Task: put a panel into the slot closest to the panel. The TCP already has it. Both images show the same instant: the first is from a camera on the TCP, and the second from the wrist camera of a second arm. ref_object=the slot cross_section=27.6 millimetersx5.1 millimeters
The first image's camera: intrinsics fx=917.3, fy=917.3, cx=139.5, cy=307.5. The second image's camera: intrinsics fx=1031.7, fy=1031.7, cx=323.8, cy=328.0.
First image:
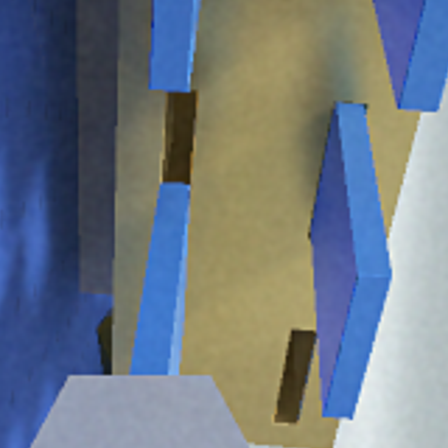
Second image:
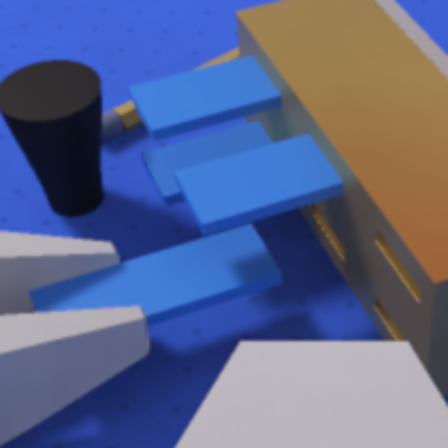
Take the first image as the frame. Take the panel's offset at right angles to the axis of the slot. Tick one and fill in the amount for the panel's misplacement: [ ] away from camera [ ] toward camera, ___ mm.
Away from camera, 3.1 mm

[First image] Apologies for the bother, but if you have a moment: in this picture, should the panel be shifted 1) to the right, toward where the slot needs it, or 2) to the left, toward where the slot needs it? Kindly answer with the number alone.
2

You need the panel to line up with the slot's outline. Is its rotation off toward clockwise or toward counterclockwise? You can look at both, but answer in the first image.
It's off toward counterclockwise.

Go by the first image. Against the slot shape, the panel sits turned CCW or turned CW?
CCW

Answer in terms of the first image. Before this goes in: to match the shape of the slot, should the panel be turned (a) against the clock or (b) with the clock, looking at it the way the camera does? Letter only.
b
